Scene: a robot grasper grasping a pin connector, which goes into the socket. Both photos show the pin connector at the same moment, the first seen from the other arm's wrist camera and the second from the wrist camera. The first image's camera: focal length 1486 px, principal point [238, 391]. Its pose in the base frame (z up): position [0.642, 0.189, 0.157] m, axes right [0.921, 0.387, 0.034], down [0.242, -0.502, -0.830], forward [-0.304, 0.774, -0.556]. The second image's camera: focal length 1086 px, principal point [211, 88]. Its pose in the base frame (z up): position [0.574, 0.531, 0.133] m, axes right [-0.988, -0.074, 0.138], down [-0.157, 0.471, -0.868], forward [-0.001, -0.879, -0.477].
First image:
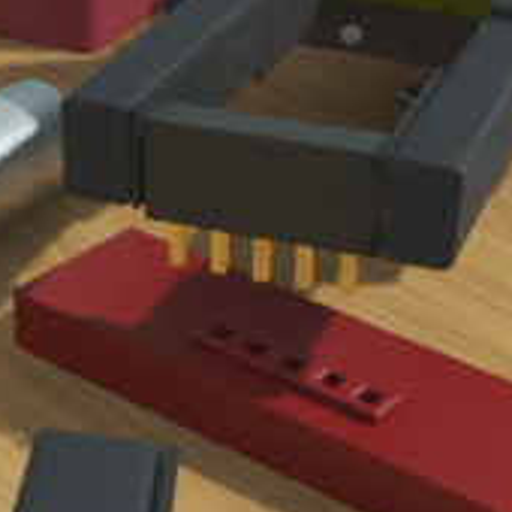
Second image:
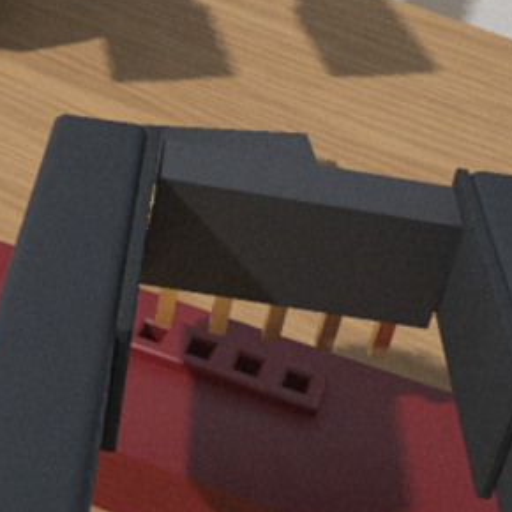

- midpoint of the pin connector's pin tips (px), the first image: [261, 277]
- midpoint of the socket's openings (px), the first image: [293, 361]
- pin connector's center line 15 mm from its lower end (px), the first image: [263, 200]
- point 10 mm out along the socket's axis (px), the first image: [296, 313]
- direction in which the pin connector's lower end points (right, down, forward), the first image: [-0.02, 0.85, 0.52]
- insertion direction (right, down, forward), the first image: [-0.03, 0.83, 0.56]
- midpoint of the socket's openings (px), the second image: [199, 347]
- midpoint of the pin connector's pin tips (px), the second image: [270, 336]
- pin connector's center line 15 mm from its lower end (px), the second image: [291, 258]
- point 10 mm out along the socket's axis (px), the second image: [208, 298]
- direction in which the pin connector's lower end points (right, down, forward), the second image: [-0.17, 0.85, 0.50]
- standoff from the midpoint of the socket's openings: 0.0108 m
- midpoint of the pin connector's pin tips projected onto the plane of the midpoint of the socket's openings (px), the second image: [258, 390]
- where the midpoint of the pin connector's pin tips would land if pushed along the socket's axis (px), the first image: [258, 329]
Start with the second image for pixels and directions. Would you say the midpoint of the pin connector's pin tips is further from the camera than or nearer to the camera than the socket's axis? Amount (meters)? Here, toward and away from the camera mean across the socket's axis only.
nearer, 0.0067 m
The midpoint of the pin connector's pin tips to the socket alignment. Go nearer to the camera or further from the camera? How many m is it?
further, 0.0067 m
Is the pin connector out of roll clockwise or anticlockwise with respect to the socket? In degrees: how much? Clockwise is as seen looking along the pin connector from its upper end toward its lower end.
anticlockwise, 17 degrees
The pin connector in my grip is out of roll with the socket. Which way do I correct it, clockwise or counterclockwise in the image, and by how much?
Clockwise, by 17°.
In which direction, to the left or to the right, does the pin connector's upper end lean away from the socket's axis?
right
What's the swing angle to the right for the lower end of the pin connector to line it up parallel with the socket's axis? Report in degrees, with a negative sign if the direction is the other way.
2
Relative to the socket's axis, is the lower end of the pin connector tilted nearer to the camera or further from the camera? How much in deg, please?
further, 2 degrees
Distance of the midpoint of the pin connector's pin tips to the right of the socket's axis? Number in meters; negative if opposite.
0.0102
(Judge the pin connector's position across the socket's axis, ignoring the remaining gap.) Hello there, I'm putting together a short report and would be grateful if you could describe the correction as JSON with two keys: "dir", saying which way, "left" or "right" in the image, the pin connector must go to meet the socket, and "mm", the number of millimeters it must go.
{"dir": "left", "mm": 10.2}
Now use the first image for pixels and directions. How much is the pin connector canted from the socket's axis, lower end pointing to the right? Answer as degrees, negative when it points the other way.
1
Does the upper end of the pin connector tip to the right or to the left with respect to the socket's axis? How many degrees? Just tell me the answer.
left, 1 degree
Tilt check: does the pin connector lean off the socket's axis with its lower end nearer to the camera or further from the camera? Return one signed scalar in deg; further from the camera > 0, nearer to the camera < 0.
-2
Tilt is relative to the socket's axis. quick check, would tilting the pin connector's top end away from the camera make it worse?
yes
